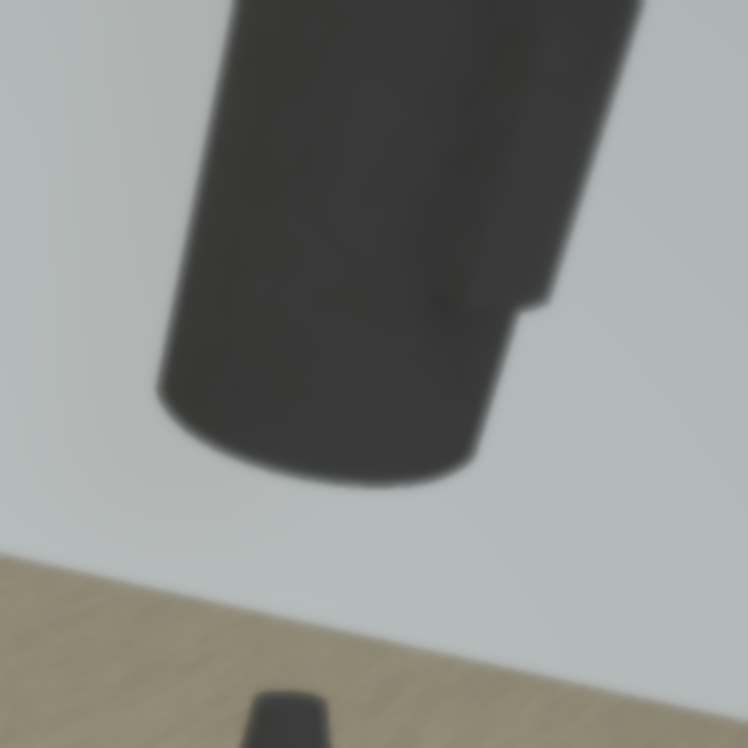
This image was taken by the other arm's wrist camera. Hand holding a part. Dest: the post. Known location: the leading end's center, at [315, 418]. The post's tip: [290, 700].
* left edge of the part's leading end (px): [155, 388]
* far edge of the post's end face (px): [291, 690]
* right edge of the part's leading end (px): [476, 449]
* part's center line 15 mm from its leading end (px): [400, 80]
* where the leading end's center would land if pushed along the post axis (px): [289, 686]
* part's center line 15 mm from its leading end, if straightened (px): [348, 65]
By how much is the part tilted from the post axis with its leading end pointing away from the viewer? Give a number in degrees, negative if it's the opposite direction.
+12
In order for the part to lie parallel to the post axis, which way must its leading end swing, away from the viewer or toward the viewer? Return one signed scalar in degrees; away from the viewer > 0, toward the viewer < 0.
-12
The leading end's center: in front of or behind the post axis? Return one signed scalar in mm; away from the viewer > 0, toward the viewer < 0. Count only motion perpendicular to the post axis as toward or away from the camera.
+2.4
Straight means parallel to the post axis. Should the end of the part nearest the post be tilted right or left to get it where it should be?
right
